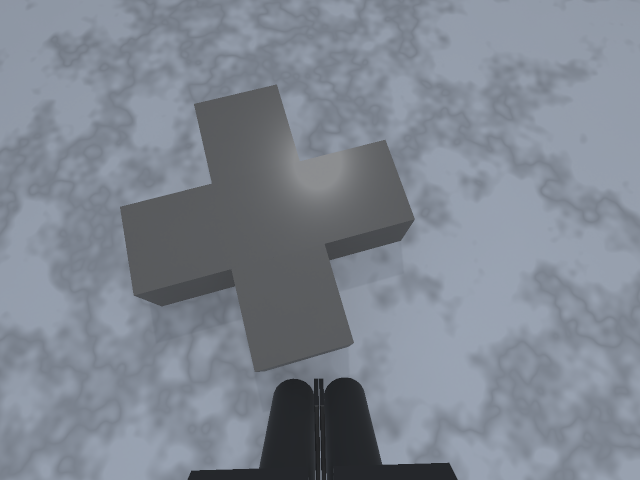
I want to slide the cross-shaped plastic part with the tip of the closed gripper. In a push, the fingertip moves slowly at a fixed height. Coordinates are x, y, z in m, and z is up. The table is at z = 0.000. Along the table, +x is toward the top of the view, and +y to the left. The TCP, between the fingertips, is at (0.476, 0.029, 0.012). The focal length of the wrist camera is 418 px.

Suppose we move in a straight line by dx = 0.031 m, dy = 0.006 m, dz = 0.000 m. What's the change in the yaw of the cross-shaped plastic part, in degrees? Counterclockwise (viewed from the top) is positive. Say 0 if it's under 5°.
0
